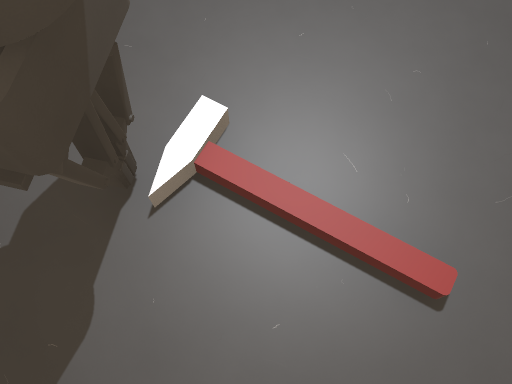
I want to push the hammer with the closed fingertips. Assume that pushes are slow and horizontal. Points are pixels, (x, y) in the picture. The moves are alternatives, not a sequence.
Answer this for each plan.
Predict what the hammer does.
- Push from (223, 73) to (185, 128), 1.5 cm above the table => It slides, and turns counterclockwise by about 25° (seen from above).
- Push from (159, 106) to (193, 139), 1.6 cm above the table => It slides along with almost no turn.
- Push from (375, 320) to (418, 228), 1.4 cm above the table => It slides, and turns counterclockwise by about 15° (seen from above).
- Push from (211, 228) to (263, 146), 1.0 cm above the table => It slides, and turns counterclockwise by about 50° (seen from above).
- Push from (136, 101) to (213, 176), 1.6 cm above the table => It slides, and turns counterclockwise by about 25° (seen from above).
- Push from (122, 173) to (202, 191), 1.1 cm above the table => It slides, and turns counterclockwise by about 40° (seen from above).
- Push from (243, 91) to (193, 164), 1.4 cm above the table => It slides, and turns counterclockwise by about 20° (seen from above).
